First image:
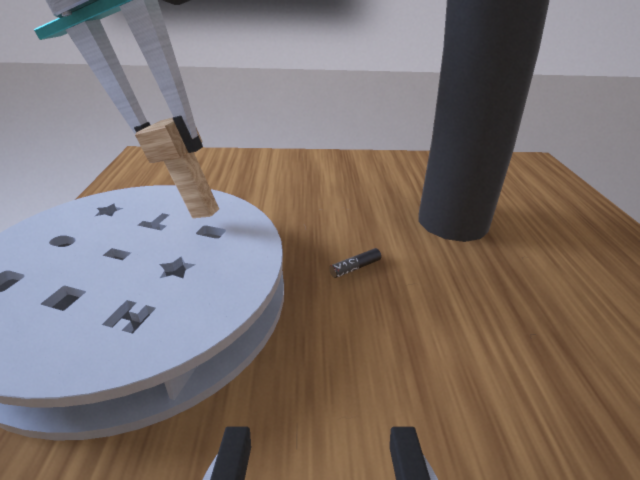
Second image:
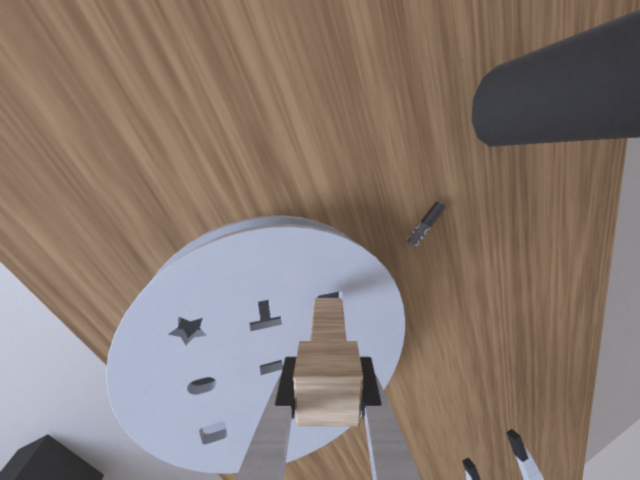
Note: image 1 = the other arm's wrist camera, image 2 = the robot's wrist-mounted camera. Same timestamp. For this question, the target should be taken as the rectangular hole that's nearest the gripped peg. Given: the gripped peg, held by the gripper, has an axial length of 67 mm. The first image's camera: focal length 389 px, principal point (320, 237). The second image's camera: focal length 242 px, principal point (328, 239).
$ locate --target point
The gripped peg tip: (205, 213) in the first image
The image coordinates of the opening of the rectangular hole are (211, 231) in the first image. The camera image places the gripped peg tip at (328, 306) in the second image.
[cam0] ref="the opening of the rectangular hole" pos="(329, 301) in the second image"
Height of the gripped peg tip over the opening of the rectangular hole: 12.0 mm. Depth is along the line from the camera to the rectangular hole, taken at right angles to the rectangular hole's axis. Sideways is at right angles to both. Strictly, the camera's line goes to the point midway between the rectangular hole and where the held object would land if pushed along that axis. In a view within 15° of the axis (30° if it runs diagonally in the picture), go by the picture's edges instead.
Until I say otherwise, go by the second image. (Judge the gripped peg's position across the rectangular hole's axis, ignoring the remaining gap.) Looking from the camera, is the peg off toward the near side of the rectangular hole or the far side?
Near side
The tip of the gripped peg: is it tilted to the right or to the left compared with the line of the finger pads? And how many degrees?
0°
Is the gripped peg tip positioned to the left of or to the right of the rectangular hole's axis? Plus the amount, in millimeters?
left, 3 mm
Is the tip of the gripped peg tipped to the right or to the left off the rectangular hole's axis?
right
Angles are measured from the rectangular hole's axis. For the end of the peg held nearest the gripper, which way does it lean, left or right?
left
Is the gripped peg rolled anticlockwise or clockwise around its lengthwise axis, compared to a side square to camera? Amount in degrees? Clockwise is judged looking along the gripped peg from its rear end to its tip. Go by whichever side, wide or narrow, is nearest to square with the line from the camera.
0°
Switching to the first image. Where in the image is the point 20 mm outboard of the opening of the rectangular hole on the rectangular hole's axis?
(207, 208)
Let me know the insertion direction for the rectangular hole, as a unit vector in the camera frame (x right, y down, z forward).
[-0.03, 0.82, 0.57]
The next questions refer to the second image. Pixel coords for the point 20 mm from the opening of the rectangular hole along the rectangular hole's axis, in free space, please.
(339, 317)
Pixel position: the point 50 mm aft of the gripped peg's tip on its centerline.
(328, 369)
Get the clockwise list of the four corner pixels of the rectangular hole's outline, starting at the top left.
(316, 295), (342, 290), (342, 306), (317, 311)
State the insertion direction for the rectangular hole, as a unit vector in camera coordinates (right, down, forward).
[-0.31, -0.28, 0.91]
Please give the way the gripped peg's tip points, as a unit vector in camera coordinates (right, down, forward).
[0.00, -0.31, 0.95]
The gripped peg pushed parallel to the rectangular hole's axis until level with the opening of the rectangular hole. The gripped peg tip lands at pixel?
(322, 296)
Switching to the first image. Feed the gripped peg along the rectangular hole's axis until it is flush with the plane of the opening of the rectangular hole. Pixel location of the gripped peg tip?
(208, 227)
